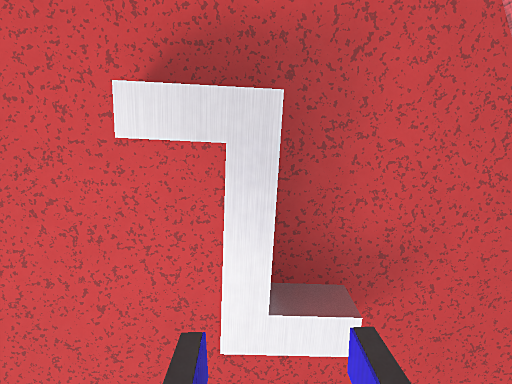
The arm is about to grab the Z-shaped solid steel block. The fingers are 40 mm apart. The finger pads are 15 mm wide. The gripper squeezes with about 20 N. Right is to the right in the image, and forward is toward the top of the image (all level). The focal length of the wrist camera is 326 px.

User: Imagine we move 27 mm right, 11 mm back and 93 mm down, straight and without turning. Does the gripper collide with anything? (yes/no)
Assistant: yes

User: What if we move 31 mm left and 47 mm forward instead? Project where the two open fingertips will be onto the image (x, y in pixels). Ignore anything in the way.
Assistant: (72, 192) and (237, 188)

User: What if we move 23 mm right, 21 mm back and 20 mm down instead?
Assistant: (281, 362) and (392, 358)
